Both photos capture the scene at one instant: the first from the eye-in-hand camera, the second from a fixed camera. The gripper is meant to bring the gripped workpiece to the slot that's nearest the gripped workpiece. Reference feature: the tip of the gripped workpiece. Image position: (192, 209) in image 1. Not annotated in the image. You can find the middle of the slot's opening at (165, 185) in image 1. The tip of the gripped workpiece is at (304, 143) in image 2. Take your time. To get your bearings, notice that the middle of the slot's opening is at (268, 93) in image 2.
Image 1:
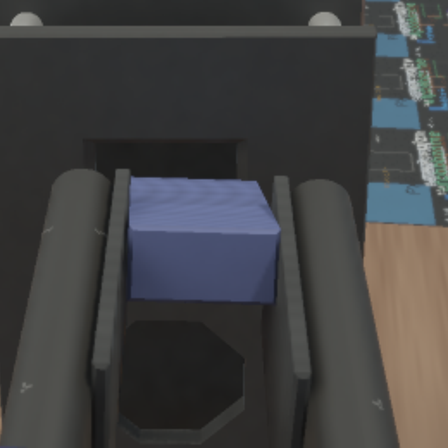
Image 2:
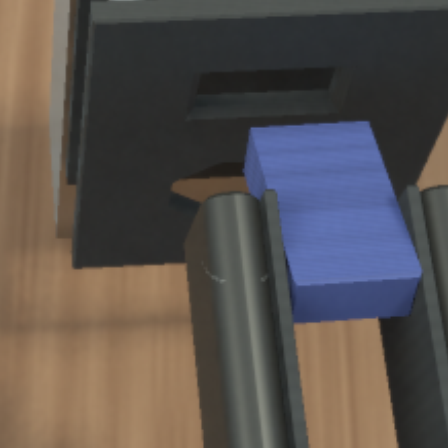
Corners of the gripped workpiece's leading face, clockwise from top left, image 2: (252, 127), (363, 121), (355, 158), (246, 165)

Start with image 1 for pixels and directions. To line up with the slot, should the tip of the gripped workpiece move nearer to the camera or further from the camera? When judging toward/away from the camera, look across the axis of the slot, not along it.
Further

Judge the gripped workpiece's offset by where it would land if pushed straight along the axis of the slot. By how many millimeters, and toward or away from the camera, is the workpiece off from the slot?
1 mm toward the camera.
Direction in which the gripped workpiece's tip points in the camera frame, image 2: [-0.12, -0.60, 0.79]

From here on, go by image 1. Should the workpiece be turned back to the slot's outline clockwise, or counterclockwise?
counterclockwise
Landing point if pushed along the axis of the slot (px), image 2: (296, 88)

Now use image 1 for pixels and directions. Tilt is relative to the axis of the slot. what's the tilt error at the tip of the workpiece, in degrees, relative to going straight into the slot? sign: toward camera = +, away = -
-18°

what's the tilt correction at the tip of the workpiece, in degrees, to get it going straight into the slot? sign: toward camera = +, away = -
+18°
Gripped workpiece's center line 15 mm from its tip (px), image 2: (329, 223)
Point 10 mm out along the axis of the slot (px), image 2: (277, 155)
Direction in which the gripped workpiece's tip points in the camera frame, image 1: [-0.02, -0.06, 1.00]

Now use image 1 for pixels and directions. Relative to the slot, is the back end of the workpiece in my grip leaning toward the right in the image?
Yes

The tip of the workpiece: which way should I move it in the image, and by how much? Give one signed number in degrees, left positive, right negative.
-2°
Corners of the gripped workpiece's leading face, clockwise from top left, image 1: (134, 180), (252, 183), (249, 239), (132, 235)
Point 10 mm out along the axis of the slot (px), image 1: (163, 221)
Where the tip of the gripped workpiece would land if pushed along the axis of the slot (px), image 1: (192, 178)

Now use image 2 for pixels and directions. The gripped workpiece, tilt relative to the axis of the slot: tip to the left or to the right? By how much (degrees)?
Left, 7°
